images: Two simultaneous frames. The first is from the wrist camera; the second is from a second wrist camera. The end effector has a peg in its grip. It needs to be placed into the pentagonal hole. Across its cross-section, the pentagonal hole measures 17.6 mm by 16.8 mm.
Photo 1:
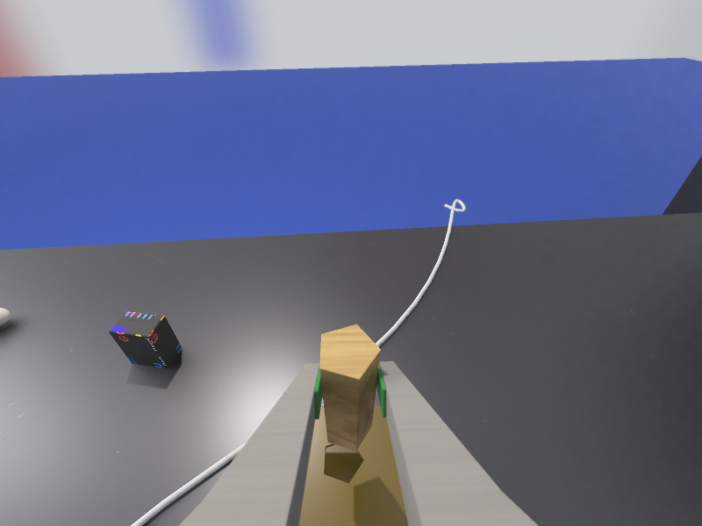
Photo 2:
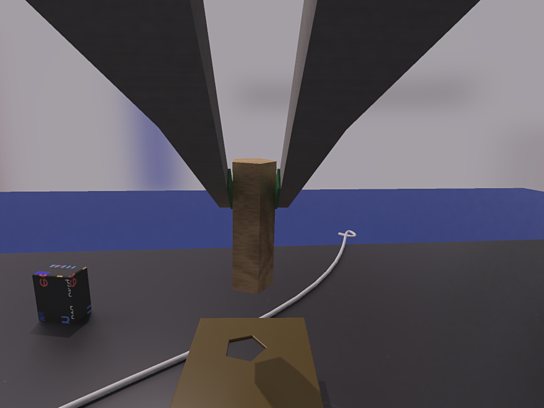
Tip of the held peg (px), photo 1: (347,426)
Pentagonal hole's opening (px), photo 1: (342,459)
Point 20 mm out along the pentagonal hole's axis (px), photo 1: (341,439)
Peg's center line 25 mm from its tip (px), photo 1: (347,395)
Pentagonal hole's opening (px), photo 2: (245,347)
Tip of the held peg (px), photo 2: (251,283)
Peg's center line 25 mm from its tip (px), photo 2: (251,227)
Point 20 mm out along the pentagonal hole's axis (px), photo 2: (244,305)
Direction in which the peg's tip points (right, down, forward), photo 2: [-0.03, 0.97, 0.25]
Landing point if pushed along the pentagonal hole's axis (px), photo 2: (251,346)
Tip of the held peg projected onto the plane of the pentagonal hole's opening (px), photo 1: (348,458)
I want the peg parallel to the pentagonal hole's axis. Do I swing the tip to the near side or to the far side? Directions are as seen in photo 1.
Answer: Near side
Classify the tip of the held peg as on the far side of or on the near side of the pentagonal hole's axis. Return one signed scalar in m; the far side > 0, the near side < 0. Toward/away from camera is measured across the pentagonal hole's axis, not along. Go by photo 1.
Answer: 0.001
